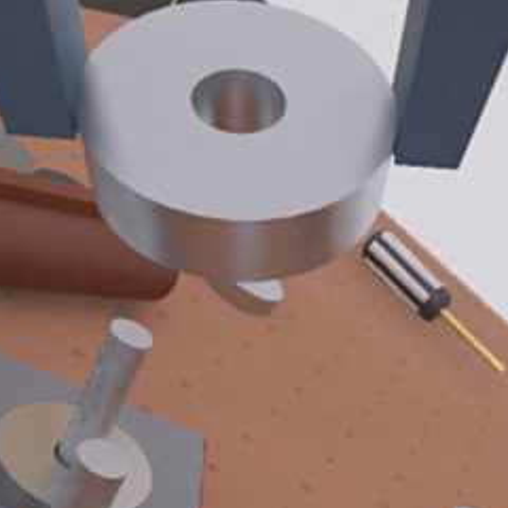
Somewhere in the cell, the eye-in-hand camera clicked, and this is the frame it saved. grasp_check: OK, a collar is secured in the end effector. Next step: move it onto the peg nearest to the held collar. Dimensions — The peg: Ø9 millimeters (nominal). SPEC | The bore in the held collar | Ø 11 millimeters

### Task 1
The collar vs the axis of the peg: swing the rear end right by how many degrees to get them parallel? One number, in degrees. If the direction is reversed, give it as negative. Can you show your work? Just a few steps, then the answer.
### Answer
Leading end at (239, 171)
10 mm back along its center line: (239, 95)
If it were straight, that would be at (276, 91)
The difference has a component of 32.6 px left
At about 9.16 px/mm, that's 32.6 / 9.16 = 3.6 mm
Its rear end leans asin(3.6 / 10) = 21° that way, so its leading end points right
Final answer: 21
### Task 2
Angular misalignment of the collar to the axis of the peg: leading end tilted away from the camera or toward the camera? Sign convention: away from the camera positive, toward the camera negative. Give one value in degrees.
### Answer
26
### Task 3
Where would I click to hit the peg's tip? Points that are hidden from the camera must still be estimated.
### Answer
(104, 458)
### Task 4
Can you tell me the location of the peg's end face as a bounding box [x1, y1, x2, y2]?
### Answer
[77, 439, 130, 478]
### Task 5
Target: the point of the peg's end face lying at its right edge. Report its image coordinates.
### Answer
(129, 470)
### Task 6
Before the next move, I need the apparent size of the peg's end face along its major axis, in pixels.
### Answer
56
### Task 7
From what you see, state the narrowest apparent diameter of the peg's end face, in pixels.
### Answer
34
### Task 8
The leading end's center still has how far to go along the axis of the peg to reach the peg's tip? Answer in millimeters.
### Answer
50.8 mm
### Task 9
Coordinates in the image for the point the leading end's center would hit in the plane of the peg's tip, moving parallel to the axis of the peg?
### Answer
(104, 453)
